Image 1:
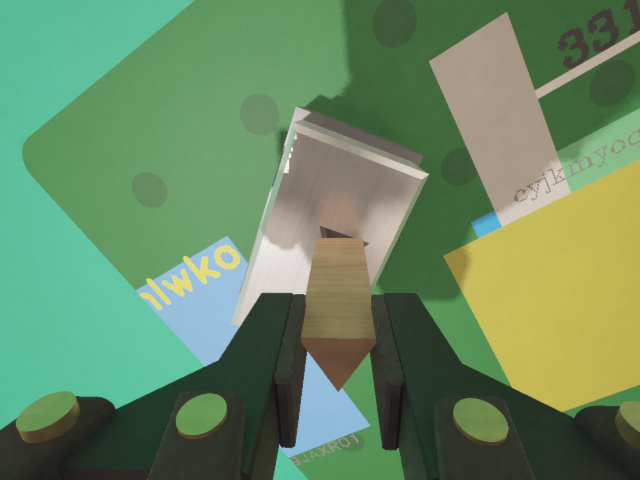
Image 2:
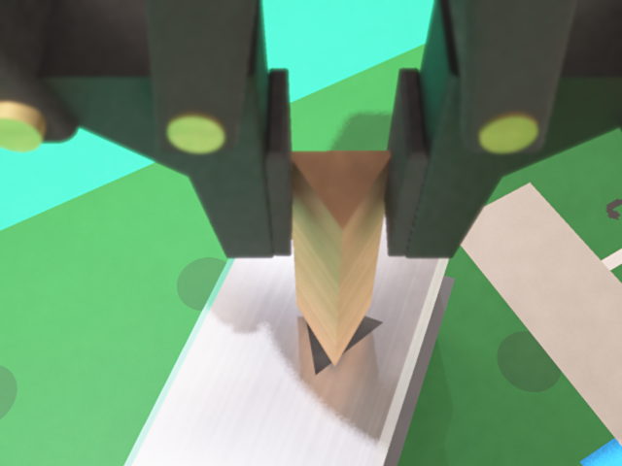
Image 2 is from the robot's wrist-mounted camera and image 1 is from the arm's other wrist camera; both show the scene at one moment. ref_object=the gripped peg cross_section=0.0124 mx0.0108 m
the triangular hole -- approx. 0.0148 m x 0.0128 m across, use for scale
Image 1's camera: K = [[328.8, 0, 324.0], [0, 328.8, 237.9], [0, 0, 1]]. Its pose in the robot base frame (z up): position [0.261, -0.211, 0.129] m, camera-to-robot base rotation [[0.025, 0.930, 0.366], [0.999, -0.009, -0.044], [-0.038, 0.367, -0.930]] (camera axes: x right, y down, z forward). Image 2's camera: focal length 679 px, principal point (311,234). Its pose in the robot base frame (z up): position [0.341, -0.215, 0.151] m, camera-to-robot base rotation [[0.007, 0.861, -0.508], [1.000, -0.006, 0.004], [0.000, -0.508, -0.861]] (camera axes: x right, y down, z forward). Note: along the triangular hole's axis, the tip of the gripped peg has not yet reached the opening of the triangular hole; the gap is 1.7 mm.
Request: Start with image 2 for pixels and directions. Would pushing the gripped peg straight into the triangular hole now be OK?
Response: No. Turn the gripped peg 21 degrees clockwise, as seen from its back end. Then guide it straight in.
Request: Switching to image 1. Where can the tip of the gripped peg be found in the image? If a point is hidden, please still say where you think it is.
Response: (339,250)
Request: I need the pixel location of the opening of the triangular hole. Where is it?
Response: (339,247)
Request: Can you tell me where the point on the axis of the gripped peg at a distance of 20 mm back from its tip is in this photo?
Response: (338,286)
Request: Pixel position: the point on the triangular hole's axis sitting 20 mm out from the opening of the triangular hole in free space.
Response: (339,283)
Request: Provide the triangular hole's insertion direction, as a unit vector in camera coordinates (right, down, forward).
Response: [0.04, -0.37, 0.93]
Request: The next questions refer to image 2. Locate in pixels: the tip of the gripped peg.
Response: (334,325)
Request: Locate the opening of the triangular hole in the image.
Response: (333,329)
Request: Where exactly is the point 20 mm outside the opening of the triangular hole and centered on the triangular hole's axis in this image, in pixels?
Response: (337,275)
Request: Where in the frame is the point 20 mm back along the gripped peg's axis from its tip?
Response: (336,268)
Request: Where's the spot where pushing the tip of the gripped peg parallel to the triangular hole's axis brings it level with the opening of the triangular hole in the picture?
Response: (333,329)
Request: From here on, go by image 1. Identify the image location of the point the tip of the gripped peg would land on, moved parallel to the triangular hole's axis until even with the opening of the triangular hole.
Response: (339,247)
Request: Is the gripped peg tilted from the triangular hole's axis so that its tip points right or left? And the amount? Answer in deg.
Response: 1 degree right
